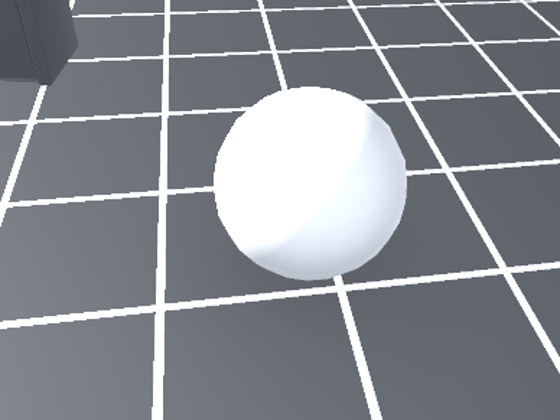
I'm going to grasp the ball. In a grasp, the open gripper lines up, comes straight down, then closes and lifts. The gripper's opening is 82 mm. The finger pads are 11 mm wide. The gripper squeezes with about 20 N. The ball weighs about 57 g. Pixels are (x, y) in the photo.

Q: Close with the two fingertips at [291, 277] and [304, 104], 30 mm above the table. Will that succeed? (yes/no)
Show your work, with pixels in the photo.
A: Way in: clear.
The fingers overlap it by 26 mm from their tips.
Width at the pads: 56 mm
Once gripped, the pads press on it about 10° from head-on.
Weight: about 57 g
Center of mass: [310, 183], 4 mm horizontally from the middle of where it's gripped
The pads can hold that.
Answer: yes
